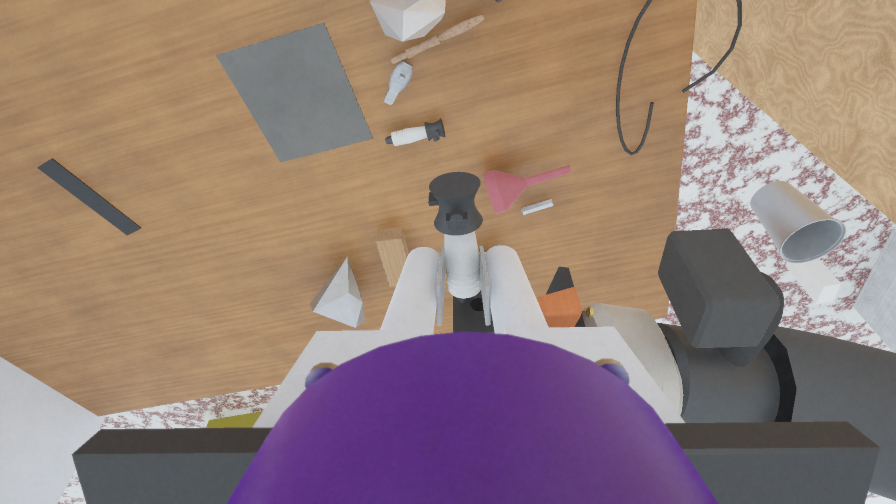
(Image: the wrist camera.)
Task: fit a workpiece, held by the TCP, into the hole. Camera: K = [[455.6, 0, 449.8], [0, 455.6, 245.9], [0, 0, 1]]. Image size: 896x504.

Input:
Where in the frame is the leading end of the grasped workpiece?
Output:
(466, 299)

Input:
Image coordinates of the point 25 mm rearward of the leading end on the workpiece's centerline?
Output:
(461, 249)

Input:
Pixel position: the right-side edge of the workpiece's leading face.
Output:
(472, 299)

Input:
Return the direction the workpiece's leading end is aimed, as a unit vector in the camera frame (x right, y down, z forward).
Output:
[0.09, 0.79, 0.61]

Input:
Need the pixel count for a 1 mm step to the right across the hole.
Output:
2.6

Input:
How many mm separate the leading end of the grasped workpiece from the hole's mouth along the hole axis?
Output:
2.6 mm

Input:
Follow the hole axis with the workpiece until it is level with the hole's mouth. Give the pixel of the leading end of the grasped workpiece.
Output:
(466, 304)

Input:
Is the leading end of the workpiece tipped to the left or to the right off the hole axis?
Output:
Right

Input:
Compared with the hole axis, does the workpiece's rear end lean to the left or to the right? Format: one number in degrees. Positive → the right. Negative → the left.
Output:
-2

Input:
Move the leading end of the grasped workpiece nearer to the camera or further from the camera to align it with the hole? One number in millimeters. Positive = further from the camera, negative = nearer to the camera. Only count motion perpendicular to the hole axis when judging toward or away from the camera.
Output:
-0.1

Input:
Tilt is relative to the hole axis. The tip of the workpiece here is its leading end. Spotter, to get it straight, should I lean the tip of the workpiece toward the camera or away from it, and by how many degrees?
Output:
Away from the camera, 3°
